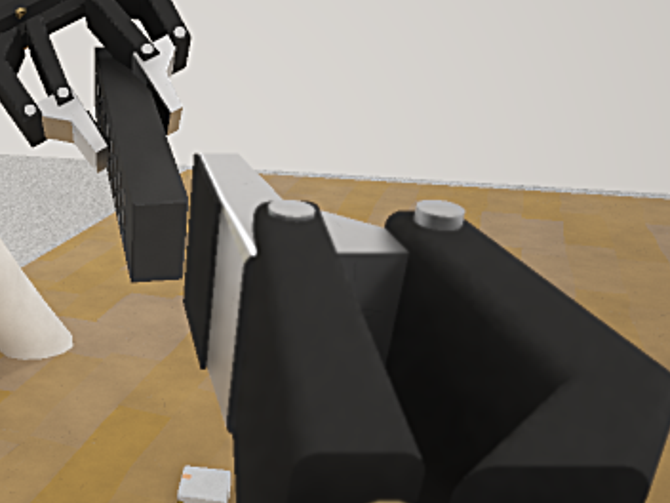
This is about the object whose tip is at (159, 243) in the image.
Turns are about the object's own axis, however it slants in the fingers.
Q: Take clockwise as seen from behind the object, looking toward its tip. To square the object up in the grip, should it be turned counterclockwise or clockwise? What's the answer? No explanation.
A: Clockwise
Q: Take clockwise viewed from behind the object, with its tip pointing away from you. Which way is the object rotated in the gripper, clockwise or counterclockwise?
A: Counterclockwise
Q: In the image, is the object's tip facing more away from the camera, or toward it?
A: Toward
